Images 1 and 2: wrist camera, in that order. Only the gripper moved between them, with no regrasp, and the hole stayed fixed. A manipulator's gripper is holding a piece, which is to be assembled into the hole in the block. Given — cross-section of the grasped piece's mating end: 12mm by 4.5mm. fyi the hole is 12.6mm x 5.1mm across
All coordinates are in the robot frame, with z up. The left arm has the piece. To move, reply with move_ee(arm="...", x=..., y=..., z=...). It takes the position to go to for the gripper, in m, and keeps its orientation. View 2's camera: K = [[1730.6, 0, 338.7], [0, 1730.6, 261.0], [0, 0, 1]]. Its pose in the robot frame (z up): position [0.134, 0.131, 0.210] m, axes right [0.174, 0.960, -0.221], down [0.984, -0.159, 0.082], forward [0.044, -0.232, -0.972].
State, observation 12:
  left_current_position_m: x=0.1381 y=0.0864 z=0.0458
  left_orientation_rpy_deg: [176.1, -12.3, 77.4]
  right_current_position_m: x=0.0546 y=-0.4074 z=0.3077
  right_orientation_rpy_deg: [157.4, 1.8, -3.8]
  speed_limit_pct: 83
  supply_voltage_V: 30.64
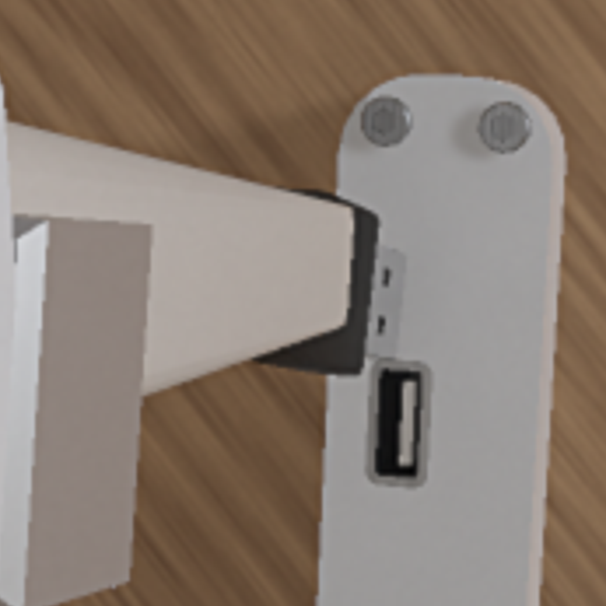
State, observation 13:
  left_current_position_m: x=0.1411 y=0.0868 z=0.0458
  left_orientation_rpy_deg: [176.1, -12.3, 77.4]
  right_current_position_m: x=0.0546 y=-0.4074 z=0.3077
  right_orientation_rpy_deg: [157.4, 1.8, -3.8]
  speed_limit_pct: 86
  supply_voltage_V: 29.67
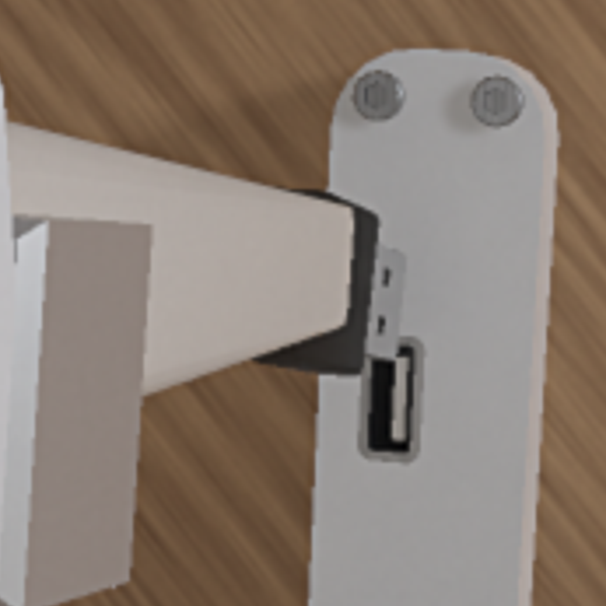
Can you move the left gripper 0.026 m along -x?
move_ee(arm="left", x=0.1151, y=0.0868, z=0.0458)
